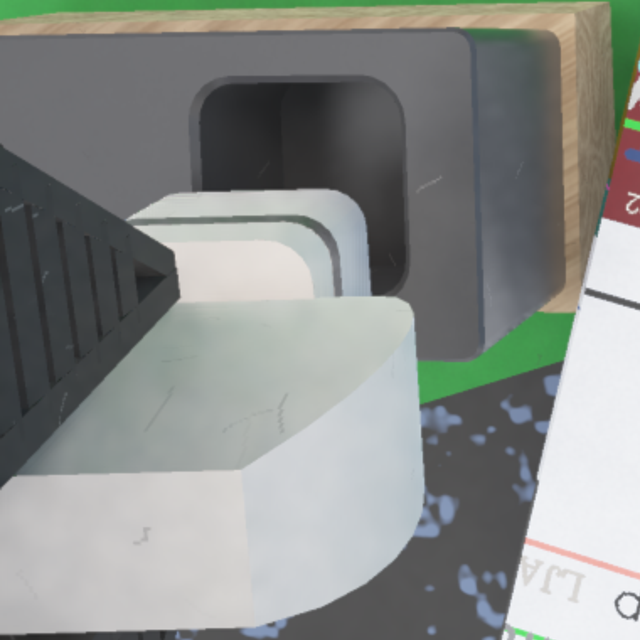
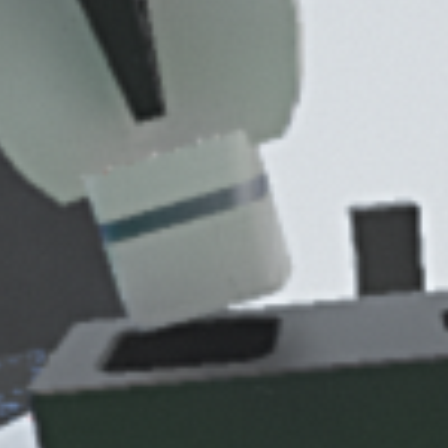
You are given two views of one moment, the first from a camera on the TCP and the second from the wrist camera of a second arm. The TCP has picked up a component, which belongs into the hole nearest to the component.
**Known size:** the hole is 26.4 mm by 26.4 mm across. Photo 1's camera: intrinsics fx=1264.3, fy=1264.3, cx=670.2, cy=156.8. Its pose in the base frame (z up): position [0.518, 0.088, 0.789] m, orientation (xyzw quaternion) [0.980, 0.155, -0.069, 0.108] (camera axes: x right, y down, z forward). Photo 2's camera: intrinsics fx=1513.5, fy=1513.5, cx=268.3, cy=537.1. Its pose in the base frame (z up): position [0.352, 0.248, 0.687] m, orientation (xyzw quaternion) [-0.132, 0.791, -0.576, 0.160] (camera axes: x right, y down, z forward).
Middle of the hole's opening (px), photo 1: [298, 191]
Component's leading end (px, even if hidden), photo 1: [265, 294]
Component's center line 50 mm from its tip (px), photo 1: [81, 472]
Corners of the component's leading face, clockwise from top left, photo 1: [152, 196], [361, 191], [374, 388], [172, 394]
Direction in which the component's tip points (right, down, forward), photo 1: [-0.01, -0.19, 0.98]
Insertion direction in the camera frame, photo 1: [0.17, -0.09, 0.98]
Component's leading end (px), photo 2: [215, 302]
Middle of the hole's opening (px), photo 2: [190, 343]
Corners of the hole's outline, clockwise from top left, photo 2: [122, 328], [278, 314], [267, 358], [94, 374]
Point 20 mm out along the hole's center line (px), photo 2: [174, 217]
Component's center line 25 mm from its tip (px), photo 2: [170, 152]
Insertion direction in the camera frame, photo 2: [0.11, 0.92, 0.38]
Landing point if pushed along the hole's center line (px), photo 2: [218, 321]
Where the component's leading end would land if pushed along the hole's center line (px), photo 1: [278, 289]
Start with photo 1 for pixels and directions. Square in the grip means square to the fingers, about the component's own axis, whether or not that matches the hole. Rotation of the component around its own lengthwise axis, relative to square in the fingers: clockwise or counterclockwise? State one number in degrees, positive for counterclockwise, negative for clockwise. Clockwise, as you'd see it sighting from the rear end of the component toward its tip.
-0.7
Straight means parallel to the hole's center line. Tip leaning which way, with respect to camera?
Away from the camera.
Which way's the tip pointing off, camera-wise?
Away from the camera.
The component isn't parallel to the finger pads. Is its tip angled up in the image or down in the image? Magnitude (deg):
Down, 1.0°
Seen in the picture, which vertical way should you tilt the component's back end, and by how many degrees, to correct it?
Up, 8.4°
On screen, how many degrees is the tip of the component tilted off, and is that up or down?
8.4°, up
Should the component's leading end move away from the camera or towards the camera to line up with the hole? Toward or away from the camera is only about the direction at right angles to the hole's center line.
Towards
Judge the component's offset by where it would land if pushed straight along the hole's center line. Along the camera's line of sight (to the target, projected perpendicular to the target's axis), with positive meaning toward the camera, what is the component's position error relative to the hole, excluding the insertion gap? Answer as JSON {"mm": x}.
{"mm": -6.8}
